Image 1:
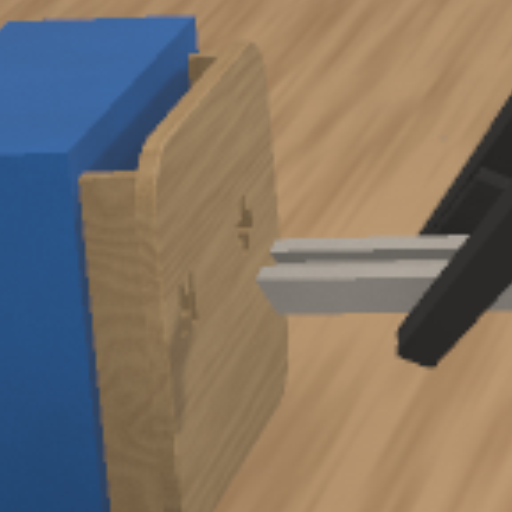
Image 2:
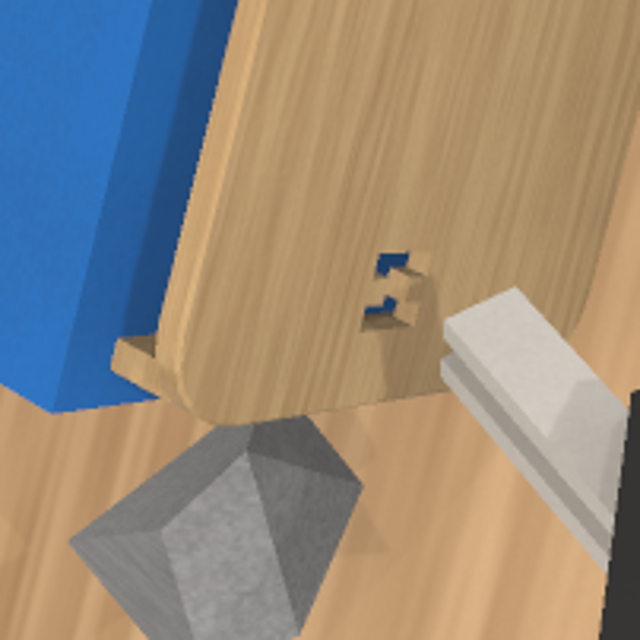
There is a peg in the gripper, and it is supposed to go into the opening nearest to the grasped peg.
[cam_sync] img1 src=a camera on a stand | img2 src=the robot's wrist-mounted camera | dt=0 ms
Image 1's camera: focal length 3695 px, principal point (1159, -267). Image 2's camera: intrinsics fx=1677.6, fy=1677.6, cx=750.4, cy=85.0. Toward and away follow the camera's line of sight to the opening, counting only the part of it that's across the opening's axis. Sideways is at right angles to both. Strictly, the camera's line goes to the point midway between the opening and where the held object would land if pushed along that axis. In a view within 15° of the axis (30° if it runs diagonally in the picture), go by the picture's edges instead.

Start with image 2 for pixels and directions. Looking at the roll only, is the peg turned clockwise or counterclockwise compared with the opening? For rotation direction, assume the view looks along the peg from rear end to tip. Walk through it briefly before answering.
Across its tip, its midline runs from (442, 348) to (512, 314)
Matched to the opening, that would run from (447, 332) to (506, 330)
So it's rolled about 29° counterclockwise
=> counterclockwise
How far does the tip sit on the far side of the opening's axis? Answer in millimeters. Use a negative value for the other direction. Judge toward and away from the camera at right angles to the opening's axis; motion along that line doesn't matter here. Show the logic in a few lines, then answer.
Image 2: tip at (477, 331), opening at (397, 291)
Image 1: tip at (276, 276), opening at (188, 303)
Let g be the gap along the axis, d the offset away from image 2's camera, and s the offset downward in image 2
s ≈ 0.2 mm
In image 2 it looks 8.3 mm out along the axis: 0.79 g + 0.61 d = 8.3
In image 1 it looks -3.5 mm across the axis (down is positive): 1.0 d + 0.01 s = -3.5
Solving: g = 13.2 mm, d = -3.5 mm
=> -3.5
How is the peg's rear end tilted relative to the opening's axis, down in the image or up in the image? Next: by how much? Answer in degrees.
down, 20°
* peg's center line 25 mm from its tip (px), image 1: (425, 274)
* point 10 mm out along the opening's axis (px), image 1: (256, 301)
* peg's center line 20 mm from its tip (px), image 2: (606, 479)
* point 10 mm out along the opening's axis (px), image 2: (473, 326)
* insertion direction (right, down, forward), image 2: [-0.83, -0.28, 0.49]
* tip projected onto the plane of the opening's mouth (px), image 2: (376, 283)
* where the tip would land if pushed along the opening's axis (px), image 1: (187, 280)
